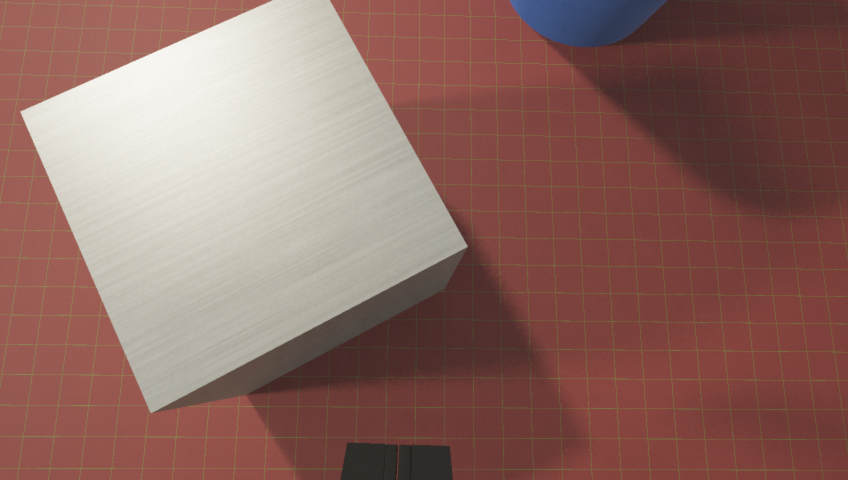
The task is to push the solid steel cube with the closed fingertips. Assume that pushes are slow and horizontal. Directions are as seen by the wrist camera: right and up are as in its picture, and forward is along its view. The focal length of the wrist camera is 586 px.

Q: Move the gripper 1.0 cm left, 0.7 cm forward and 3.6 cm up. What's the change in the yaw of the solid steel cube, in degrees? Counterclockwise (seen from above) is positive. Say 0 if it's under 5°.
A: 6

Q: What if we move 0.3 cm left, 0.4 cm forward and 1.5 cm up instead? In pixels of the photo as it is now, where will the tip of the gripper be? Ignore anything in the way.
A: (384, 380)

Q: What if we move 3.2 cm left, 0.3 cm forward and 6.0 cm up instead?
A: (231, 152)
